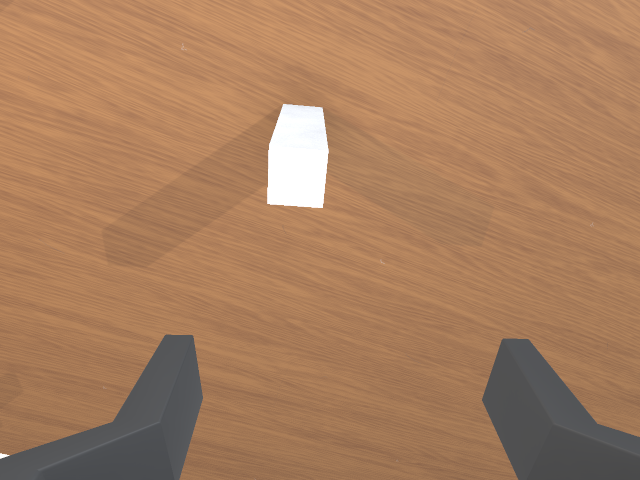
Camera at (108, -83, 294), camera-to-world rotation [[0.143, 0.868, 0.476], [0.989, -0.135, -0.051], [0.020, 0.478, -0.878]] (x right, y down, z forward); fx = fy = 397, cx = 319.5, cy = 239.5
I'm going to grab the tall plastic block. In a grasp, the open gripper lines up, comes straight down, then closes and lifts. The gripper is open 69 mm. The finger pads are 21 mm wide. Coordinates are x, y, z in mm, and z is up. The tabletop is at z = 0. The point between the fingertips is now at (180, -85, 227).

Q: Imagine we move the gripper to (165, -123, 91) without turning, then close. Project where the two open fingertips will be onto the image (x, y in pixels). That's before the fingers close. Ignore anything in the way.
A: (184, 156) and (316, 160)

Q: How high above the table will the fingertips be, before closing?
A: 91 mm

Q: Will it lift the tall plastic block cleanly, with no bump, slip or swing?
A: No.

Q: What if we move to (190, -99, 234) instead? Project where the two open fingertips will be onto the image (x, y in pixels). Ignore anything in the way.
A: (144, 432) and (442, 433)

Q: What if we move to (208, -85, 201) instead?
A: (243, 372) and (454, 373)

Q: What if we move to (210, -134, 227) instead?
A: (58, 469) and (309, 469)

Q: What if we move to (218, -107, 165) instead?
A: (212, 327) and (376, 329)

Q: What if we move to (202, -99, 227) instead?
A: (172, 436) and (433, 437)
